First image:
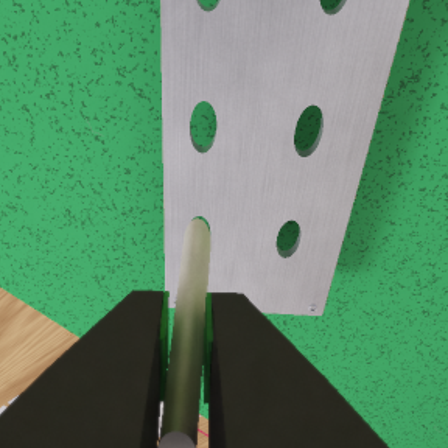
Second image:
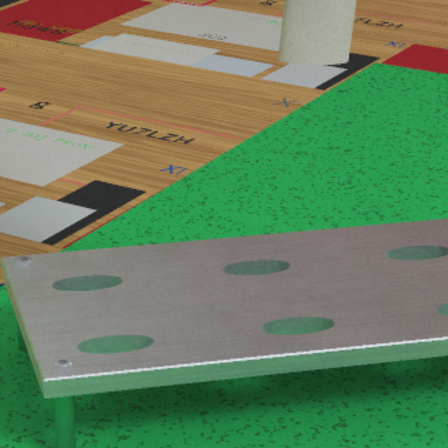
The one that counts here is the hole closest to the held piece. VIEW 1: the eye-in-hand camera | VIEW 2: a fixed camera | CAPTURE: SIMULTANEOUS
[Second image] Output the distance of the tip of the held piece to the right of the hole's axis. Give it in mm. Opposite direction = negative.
0.4

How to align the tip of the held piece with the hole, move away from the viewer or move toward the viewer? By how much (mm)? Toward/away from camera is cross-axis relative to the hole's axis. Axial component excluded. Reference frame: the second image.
Toward, 1.1 mm

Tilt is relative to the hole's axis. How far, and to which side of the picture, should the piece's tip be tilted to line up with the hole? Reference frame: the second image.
4° to the right
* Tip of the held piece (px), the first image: (197, 244)
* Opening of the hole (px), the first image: (203, 128)
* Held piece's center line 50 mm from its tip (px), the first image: (180, 414)
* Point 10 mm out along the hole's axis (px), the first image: (202, 141)
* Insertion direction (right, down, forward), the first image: [0.07, -0.69, 0.72]
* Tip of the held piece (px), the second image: (313, 60)
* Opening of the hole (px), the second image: (297, 325)
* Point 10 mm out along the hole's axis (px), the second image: (299, 288)
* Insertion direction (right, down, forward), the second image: [0.00, 0.87, 0.49]
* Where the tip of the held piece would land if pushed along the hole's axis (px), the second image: (299, 323)
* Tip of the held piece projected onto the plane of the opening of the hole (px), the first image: (205, 130)
